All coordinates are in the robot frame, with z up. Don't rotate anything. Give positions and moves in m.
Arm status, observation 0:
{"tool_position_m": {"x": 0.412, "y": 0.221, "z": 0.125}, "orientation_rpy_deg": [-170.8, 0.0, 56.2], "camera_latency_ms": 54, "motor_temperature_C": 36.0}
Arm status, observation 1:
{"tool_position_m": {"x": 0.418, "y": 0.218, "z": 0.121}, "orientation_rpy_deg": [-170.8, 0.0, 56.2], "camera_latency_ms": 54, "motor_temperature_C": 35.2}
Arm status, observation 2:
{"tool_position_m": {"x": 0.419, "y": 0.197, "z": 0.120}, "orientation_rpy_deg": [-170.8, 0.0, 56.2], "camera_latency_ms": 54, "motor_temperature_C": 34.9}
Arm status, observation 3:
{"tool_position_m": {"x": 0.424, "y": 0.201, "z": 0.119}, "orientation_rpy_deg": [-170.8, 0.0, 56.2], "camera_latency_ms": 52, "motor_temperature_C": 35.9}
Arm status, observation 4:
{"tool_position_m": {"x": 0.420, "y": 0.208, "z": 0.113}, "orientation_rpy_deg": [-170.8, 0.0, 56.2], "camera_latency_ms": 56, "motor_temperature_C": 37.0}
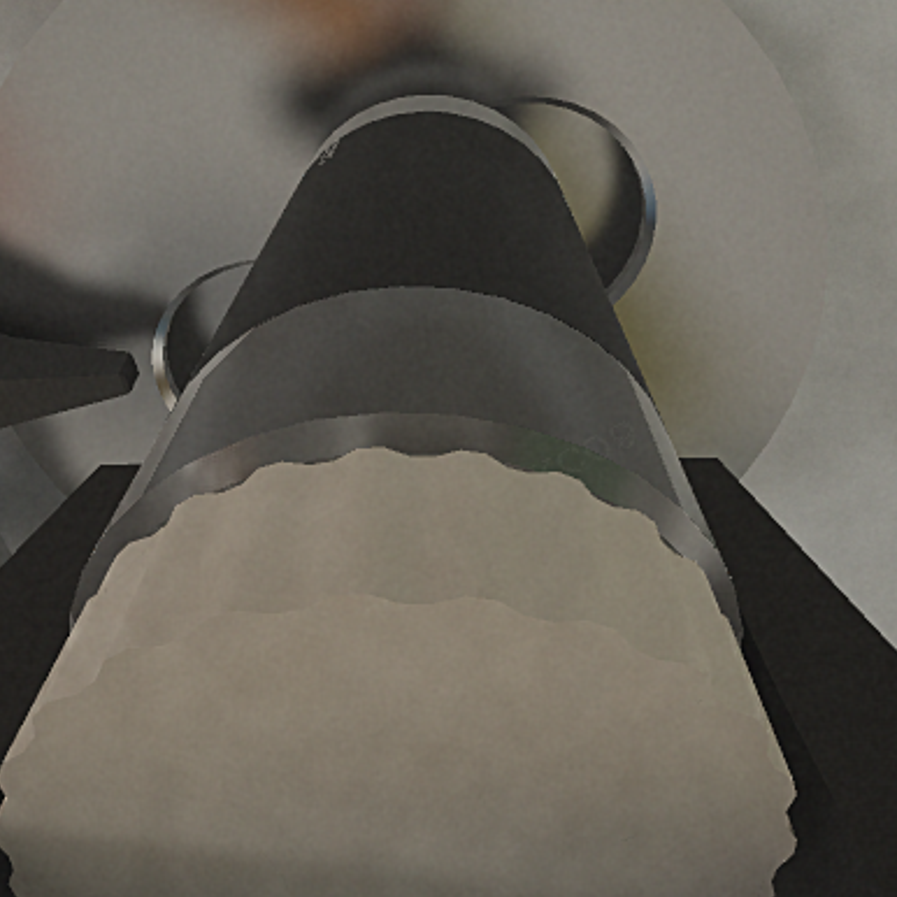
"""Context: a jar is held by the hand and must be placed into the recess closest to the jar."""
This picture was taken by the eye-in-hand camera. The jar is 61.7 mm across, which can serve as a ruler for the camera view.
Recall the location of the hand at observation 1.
{"x": 0.418, "y": 0.218, "z": 0.121}

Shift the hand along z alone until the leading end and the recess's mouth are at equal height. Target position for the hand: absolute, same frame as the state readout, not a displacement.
{"x": 0.420, "y": 0.208, "z": 0.105}

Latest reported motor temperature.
37.0 C

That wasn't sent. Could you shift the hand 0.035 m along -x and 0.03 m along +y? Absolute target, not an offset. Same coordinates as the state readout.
{"x": 0.385, "y": 0.238, "z": 0.113}
